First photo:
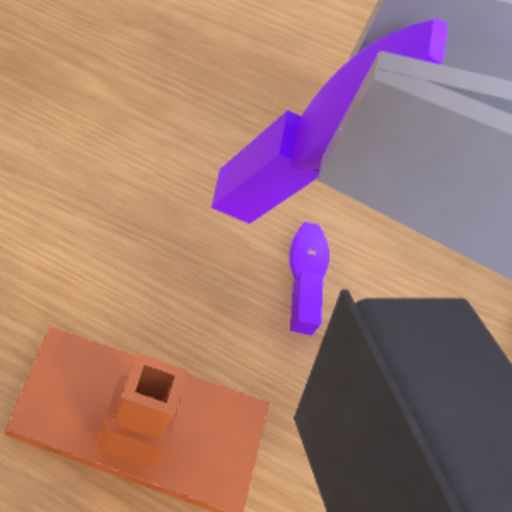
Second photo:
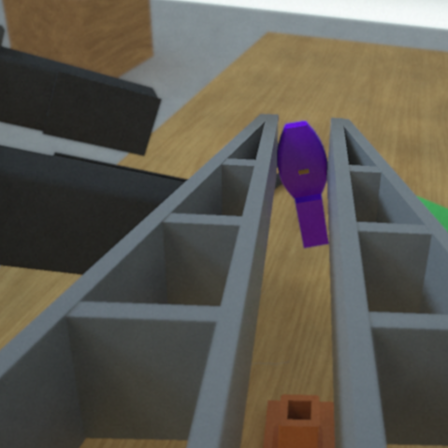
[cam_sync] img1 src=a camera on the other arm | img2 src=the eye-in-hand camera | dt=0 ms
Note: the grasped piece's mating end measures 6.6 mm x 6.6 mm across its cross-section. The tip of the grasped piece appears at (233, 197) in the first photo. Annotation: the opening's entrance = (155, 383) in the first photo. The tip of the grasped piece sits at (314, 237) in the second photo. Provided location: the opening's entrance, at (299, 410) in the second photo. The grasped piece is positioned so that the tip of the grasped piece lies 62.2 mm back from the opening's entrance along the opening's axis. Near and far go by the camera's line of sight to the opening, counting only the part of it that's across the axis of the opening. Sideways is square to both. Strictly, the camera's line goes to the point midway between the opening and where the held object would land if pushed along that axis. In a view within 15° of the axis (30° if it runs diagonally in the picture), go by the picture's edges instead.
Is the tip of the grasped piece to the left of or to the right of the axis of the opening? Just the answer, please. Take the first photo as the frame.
left
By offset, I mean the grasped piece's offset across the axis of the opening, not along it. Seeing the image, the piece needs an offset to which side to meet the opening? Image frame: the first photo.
The right
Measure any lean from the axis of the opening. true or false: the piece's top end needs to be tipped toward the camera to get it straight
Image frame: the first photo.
false
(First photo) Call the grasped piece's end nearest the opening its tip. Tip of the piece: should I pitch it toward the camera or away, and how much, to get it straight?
Toward, 8°
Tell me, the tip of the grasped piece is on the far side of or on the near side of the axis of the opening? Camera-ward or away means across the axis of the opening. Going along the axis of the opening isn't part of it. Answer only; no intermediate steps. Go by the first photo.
far side
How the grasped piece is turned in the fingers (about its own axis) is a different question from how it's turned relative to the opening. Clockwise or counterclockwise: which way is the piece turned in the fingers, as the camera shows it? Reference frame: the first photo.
counterclockwise
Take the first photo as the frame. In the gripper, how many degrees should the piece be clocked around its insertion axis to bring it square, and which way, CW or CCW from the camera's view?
9° CW
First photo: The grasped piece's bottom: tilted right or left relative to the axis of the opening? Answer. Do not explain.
left
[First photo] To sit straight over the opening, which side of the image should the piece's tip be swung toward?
Right
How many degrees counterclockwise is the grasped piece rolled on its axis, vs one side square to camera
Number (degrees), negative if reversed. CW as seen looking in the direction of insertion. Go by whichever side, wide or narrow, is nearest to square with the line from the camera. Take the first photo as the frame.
35
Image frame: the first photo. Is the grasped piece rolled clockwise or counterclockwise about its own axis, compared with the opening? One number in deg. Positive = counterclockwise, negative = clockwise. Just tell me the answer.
7
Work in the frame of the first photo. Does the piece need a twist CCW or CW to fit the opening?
It needs a 7° twist CW.
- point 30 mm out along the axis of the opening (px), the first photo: (186, 316)
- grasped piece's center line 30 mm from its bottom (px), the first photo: (380, 84)
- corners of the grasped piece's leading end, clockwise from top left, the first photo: (218, 170), (256, 186), (248, 224), (209, 208)
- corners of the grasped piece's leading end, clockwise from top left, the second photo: (300, 229), (325, 225), (328, 244), (303, 249)
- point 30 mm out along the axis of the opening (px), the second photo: (304, 334)
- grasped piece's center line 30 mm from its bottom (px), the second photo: (300, 151)
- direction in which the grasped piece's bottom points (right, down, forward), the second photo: [0.08, 0.70, 0.71]
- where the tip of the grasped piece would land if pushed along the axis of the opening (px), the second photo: (303, 407)
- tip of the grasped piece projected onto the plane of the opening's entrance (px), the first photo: (152, 377)
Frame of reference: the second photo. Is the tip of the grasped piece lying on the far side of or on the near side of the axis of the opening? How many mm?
far side, 1.0 mm
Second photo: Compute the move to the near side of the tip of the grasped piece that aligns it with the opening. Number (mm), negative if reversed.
1.0
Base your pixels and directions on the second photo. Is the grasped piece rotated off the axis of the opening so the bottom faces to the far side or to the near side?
far side
